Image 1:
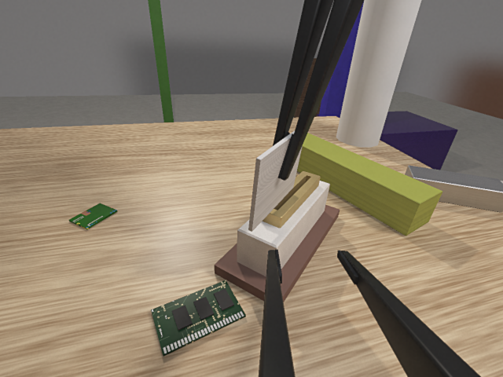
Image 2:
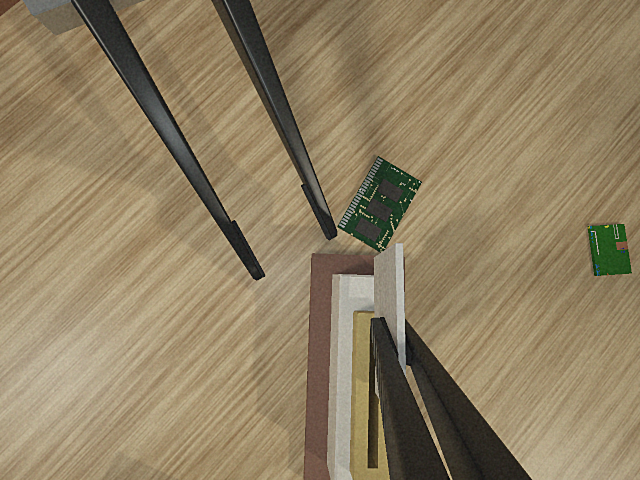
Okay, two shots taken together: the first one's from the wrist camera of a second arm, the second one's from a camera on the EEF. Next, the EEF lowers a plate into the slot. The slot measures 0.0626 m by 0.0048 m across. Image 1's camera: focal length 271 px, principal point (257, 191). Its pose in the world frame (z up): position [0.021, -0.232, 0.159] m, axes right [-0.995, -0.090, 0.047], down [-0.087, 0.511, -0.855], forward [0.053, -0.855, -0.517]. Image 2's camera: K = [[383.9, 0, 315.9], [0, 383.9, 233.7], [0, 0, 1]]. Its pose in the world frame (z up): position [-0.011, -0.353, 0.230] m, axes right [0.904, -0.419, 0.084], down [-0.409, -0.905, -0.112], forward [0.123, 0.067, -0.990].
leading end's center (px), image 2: (377, 323)
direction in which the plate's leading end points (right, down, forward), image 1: [-0.10, 0.81, 0.59]
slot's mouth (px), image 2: (373, 395)
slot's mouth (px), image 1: (293, 190)
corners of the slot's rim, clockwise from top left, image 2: (369, 326), (379, 326), (377, 468), (367, 468)
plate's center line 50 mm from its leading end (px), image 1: (284, 141)
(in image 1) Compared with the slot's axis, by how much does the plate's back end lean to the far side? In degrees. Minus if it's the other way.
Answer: -4
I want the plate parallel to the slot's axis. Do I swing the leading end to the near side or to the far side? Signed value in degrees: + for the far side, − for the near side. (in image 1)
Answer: -4
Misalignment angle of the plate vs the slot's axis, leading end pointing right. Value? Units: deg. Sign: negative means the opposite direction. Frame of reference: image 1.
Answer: -4
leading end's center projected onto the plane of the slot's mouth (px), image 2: (375, 322)
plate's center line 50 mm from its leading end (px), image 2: (400, 333)
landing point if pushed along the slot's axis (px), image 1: (272, 210)
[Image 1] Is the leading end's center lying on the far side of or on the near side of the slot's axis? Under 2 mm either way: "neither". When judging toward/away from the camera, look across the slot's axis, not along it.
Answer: near side
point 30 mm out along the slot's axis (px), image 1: (298, 155)
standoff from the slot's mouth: 2.9 mm
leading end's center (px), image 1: (273, 206)
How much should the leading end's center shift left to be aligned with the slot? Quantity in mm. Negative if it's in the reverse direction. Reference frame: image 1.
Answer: -13.6
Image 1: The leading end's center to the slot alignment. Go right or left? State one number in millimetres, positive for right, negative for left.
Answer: +13.6
